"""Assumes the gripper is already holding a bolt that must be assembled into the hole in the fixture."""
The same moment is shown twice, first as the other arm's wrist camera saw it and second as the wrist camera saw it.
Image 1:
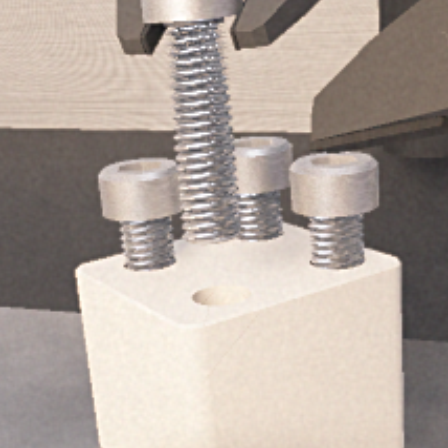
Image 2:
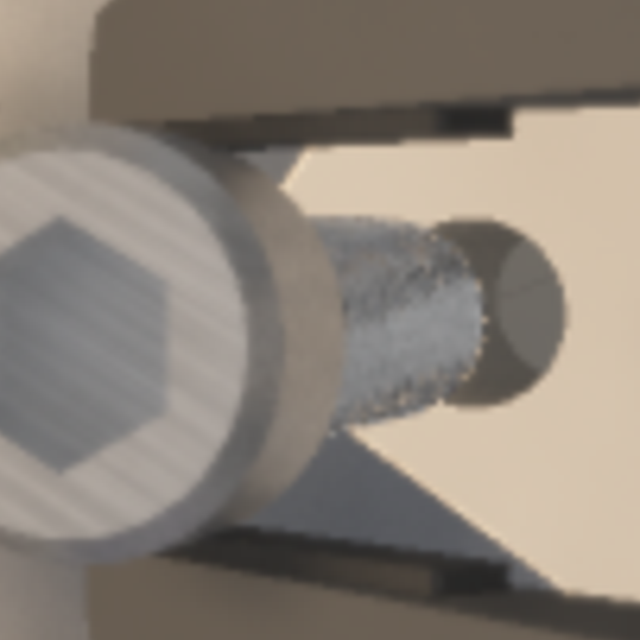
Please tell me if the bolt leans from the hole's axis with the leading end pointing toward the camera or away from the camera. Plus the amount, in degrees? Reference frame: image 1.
toward, 2°

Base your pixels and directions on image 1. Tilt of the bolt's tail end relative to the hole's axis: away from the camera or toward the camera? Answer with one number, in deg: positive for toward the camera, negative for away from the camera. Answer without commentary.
-2

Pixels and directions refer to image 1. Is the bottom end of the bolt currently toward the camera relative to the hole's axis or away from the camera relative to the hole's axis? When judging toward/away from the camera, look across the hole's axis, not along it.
toward

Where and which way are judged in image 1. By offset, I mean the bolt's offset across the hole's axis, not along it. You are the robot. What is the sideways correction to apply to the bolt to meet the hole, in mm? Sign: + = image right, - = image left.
+0.9 mm

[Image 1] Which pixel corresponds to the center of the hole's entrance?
(221, 295)

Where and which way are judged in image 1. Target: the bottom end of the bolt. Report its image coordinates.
(212, 237)

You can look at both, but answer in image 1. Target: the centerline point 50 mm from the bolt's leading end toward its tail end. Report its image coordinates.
(195, 40)

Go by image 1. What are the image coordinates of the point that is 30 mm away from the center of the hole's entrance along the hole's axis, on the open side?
(211, 186)

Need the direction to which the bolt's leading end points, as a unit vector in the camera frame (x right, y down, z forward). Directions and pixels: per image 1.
[0.08, 0.95, 0.30]

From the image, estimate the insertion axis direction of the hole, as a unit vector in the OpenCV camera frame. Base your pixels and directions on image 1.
[0.08, 0.94, 0.34]

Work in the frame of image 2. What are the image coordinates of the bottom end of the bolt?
(390, 318)

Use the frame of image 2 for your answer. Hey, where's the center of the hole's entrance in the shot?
(470, 313)

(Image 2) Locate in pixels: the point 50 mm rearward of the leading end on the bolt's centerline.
(173, 335)

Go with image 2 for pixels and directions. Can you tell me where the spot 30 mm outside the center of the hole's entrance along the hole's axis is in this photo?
(359, 327)

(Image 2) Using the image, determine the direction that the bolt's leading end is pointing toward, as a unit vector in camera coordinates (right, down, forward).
[0.45, -0.01, 0.89]

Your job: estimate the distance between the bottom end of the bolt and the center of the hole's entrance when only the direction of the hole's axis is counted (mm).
16.8 mm

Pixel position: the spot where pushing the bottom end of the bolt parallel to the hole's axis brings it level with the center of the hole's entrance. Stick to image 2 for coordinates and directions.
(450, 311)

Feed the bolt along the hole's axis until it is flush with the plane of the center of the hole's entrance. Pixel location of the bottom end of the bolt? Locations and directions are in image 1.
(218, 297)

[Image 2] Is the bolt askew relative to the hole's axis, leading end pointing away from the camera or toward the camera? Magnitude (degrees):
away, 2°
